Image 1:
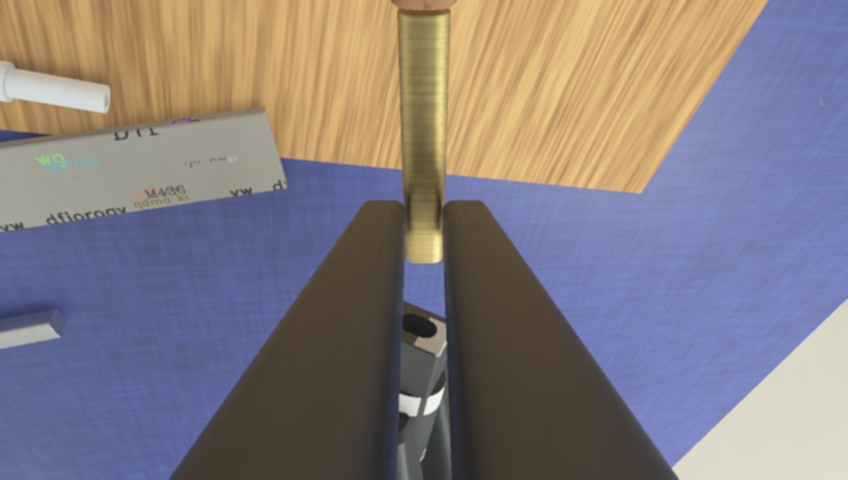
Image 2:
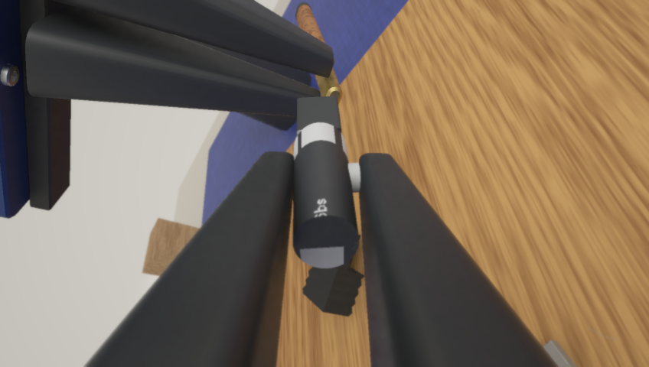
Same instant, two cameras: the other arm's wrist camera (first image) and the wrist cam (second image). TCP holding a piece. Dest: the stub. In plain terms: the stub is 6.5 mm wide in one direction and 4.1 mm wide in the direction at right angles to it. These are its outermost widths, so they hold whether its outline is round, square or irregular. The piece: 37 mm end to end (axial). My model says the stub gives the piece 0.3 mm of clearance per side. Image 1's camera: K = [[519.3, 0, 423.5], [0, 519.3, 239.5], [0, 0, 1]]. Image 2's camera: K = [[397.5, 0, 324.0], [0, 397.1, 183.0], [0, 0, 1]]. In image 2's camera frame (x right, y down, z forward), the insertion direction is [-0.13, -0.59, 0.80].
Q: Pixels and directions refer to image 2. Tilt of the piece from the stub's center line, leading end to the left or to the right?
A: Right
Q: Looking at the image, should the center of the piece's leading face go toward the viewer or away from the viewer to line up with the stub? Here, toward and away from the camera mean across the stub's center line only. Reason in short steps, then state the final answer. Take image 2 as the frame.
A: Image 2: leading end at [318, 117], stub at [333, 99]
Image 1: leading end at [418, 325], stub at [424, 258]
Let g be the gap along the axis, d the offset away from image 2's camera, and s the offset to the right in image 2
s ≈ -4.9 mm
In image 2 it looks 2.6 mm out along the axis: 0.44 g + 0.9 d + 0.05 s = 2.6
In image 1 it looks 11.8 mm out along the axis: 0.75 g - 0.39 d - 0.53 s = 11.8
Solving: g = 11.1 mm, d = -2.3 mm
So: Away
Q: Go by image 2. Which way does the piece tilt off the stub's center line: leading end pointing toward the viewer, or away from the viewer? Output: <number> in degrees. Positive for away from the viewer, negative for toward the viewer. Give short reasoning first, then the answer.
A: If it were straight, the piece would be seen about 28° from end-on
It's seen about 35° from end-on
Its tail end leans 35 - 28 = 7° away from the viewer, so its leading end points toward the viewer
So: -7
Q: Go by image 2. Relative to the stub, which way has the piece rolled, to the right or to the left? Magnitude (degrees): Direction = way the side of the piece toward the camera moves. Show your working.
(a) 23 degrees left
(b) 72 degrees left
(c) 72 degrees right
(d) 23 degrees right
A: Across its leading end, its midline runs from [298, 118] to [337, 116]
Matched to the stub, that would run from [299, 112] to [336, 122]
So it's rolled about 23° to the left
So: a
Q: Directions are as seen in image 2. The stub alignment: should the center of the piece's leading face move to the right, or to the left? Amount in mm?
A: 4.9 mm right
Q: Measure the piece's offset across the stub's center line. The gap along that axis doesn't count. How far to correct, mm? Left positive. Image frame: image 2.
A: -4.9 mm
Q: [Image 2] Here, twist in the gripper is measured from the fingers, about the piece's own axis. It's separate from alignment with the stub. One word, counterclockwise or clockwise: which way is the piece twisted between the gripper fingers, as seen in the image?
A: counterclockwise
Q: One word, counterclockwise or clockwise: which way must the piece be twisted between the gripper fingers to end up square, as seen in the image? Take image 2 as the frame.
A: clockwise
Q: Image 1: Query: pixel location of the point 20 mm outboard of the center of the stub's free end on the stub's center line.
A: [424, 335]
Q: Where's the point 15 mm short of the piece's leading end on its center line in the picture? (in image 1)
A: [406, 378]
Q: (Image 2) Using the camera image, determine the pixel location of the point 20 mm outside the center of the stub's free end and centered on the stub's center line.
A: [346, 137]
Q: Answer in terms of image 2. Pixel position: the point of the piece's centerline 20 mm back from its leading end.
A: [321, 175]
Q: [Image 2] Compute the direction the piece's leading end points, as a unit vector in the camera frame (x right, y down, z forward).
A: [-0.05, -0.70, 0.71]
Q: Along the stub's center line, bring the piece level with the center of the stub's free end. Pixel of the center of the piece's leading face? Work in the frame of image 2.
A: [313, 97]
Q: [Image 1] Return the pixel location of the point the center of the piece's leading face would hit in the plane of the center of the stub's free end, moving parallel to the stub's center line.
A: [417, 279]
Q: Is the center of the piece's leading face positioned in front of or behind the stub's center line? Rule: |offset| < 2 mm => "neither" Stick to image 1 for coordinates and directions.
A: In front
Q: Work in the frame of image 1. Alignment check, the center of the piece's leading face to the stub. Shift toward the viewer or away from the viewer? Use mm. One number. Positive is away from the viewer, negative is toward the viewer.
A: 5.3
